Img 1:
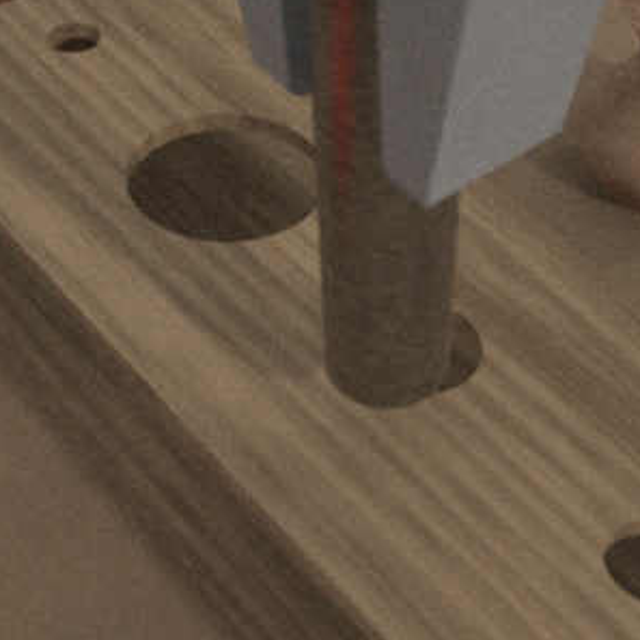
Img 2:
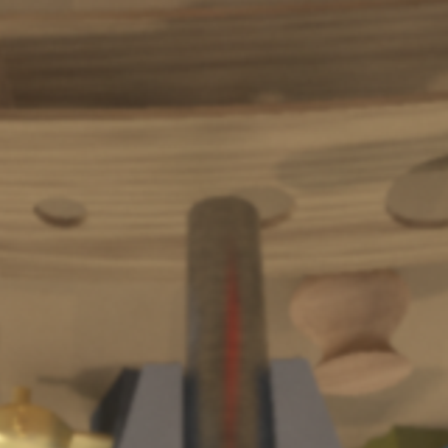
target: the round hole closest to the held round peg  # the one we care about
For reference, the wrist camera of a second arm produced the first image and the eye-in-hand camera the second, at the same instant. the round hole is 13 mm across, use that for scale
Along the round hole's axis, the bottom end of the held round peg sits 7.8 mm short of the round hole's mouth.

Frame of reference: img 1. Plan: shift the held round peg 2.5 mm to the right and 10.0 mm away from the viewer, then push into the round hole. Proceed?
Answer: No. Swing the held round peg's tail end 3.6° to the right and 4.3° away from the viewer, pivoting on its tip. Then make that move, and slide it straight in.
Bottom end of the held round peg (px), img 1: (387, 360)
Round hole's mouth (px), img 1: (416, 345)
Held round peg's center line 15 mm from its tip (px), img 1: (388, 239)
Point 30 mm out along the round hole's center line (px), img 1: (449, 85)
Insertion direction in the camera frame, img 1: [-0.03, 0.65, 0.76]
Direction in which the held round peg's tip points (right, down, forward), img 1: [0.04, 0.60, 0.80]
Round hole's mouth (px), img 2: (256, 208)
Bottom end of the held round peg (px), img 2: (223, 218)
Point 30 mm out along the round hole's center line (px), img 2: (268, 371)
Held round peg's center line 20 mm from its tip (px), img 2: (226, 327)
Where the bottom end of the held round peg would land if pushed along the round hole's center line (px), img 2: (221, 178)
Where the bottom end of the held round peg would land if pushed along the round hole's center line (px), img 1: (381, 418)
